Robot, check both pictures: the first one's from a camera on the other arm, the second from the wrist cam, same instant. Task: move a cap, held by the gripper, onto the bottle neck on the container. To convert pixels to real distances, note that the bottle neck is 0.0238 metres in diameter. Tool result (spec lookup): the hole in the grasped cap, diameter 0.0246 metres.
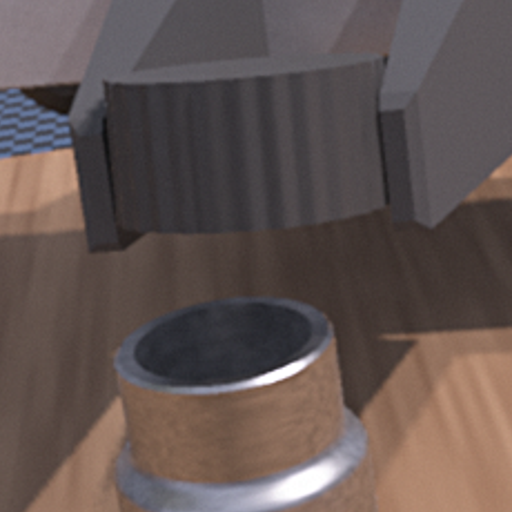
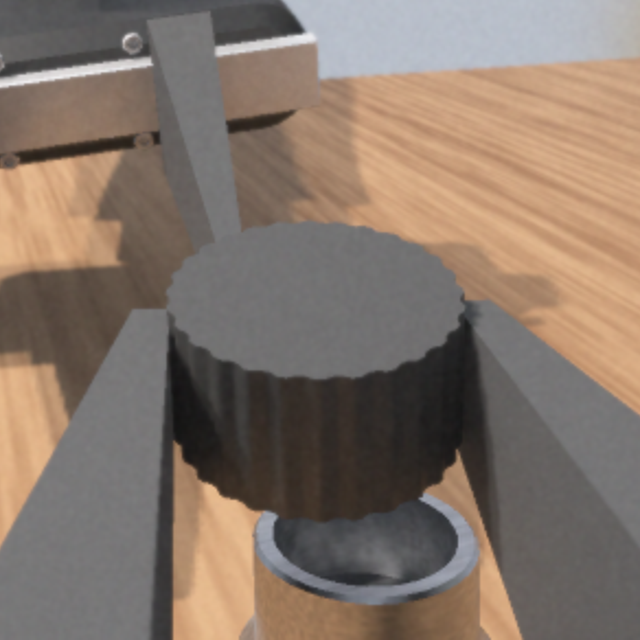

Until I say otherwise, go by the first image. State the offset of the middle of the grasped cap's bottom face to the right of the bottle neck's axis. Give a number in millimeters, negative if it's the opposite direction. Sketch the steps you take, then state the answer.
Bottom at (256, 209), bottle neck at (223, 339)
Gap along the axis ≈ 13.7 mm
Pushed straight on, it lands at (273, 327)
Its miss has a component of 51.4 px right
Scale that way ≈ 9.27 px/mm
Offset = 51.4 / 9.27 = 5.5 mm
Answer: 5.5
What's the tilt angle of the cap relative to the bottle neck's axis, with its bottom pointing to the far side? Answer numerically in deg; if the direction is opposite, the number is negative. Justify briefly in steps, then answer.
If it were straight, the cap would be seen about 70° from end-on
It's seen about 82° from end-on
Its rear end leans 82 - 70 = 12° to the far side, so its bottom points to the near side
Answer: -12
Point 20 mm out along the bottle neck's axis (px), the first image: (195, 165)
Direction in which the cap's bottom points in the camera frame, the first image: [0.08, 0.99, 0.14]
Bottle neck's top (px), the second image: (364, 533)
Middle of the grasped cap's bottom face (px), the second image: (315, 420)
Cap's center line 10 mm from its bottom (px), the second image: (314, 335)
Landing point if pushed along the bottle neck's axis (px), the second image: (318, 547)
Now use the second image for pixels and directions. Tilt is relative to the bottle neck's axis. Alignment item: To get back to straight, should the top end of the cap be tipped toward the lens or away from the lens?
The top end should be tipped 12° away from the lens.
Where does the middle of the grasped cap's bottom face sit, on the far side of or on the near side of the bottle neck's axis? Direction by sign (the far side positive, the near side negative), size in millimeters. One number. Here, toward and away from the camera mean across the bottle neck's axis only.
-3.1
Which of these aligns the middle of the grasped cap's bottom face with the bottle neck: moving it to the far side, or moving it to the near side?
Far side
